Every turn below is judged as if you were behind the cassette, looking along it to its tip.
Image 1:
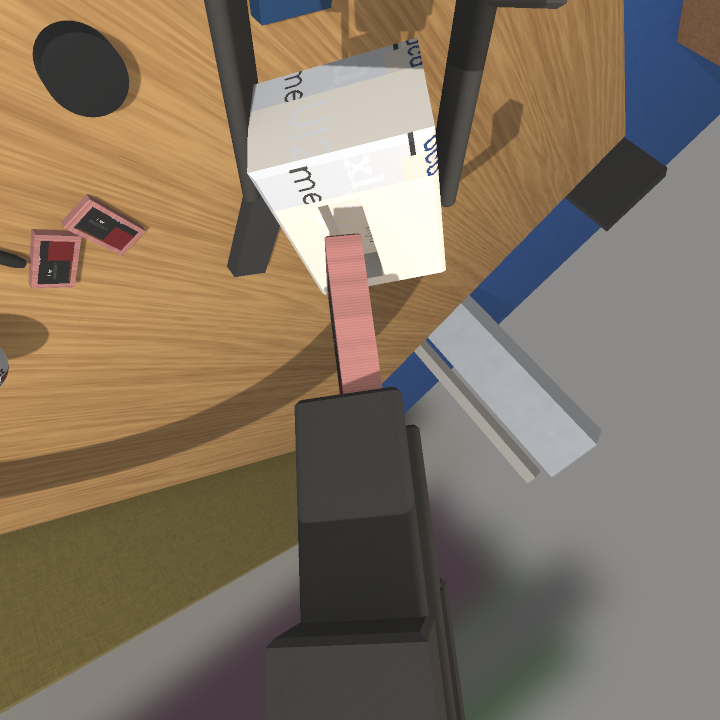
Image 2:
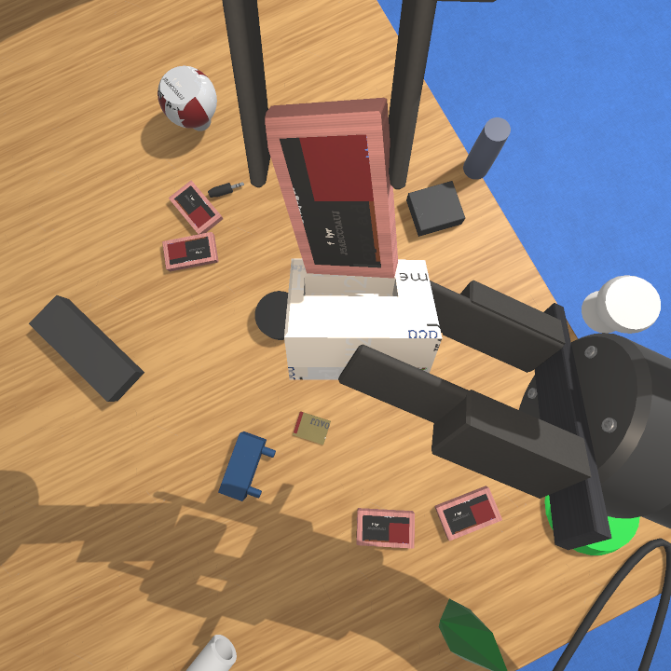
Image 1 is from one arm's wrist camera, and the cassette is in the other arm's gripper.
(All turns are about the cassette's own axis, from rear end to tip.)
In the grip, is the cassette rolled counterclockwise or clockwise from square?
clockwise
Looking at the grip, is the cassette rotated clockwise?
yes
